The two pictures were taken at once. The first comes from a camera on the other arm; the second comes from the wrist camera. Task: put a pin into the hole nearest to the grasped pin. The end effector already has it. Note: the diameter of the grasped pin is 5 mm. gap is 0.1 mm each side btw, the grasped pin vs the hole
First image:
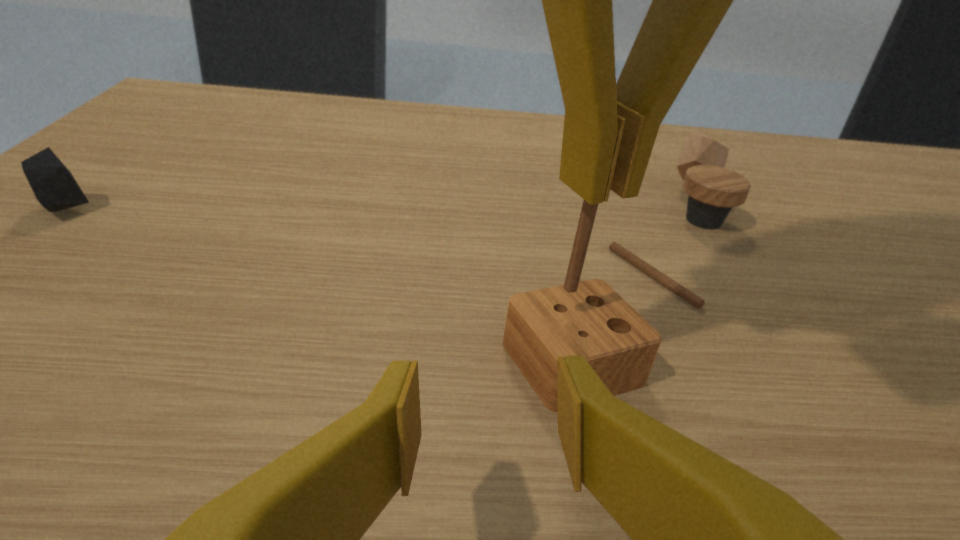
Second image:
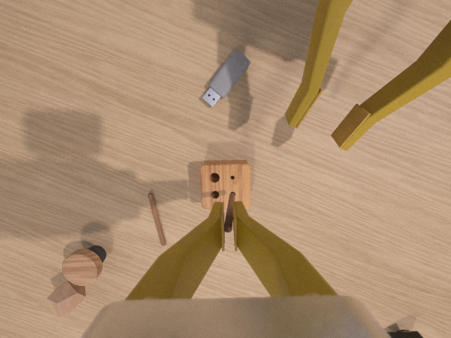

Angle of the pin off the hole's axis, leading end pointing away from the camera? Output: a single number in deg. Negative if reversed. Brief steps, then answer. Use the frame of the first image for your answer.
If it were straight, the pin would be seen about 57° from end-on
It's seen about 59° from end-on
Its tail end leans 59 - 57 = 2° farther from the camera, so its leading end points closer to the camera
Final answer: -2
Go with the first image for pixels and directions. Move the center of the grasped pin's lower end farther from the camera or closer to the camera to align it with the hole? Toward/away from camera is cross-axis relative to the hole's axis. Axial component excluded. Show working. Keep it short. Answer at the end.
The first image: leading end at (569, 289), hole at (560, 308)
The second image: leading end at (232, 195), hole at (232, 194)
Let g be the gap along the axis, d the offset away from the first image's camera, and s the offset to the right in the first image
s ≈ 1.9 mm
In the first image it looks 7.2 mm out along the axis: 0.81 g + 0.58 d = 7.2
In the second image it looks -0.4 mm across the axis (right is positive): -0.58 d - 0.81 s = -0.4
Solving: g = 10.3 mm, d = -2.0 mm
Final answer: Farther
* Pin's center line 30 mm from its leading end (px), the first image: (587, 214)
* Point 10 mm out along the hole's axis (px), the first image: (565, 286)
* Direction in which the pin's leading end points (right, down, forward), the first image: [-0.12, 0.85, 0.52]
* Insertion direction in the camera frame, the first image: [-0.10, 0.83, 0.55]
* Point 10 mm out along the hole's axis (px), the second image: (232, 198)
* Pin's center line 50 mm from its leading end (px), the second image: (228, 223)
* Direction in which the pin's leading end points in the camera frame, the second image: [0.08, -0.22, 0.97]
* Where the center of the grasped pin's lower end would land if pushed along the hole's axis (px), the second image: (232, 191)
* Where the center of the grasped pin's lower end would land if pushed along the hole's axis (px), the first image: (564, 312)
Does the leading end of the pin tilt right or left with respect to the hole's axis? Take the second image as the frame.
Right
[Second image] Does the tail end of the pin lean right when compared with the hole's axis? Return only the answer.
No
